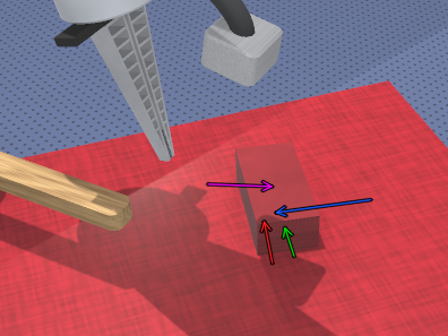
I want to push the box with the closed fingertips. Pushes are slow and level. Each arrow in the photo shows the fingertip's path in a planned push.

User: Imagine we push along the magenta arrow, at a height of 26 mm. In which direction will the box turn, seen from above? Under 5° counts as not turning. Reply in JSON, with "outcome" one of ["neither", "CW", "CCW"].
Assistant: {"outcome": "neither"}
